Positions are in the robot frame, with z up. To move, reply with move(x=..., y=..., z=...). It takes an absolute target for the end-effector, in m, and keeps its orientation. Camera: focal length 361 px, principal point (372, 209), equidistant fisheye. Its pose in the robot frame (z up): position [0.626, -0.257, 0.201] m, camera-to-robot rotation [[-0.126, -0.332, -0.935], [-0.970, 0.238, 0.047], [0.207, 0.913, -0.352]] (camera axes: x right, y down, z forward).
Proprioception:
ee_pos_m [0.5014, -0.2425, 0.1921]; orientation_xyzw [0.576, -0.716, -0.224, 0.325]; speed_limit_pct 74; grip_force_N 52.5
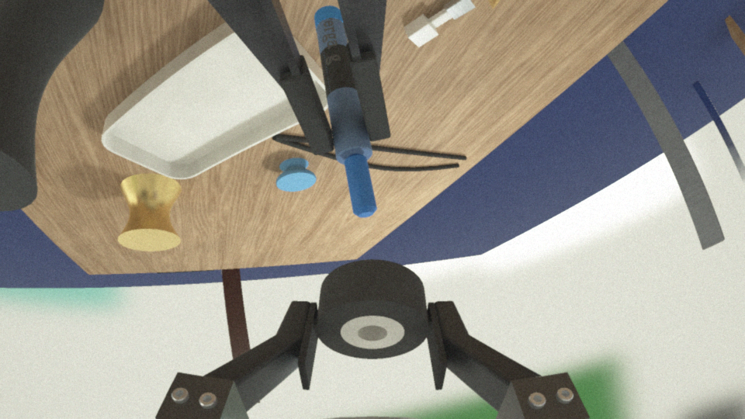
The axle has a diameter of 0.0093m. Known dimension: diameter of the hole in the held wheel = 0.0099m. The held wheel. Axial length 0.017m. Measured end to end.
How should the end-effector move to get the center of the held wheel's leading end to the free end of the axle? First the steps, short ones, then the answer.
Now at [0.5014, -0.2425, 0.1921]
Move by [0.0018, -0.0039, -0.0291]
x: 0.5014 + 0.0018 = 0.5032
y: -0.2425 - 0.0039 = -0.2464
z: 0.1921 - 0.0291 = 0.1630
Final answer: move(x=0.5032, y=-0.2464, z=0.1630)

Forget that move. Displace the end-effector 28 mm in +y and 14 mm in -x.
move(x=0.4874, y=-0.2145, z=0.1921)

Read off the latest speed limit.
74%
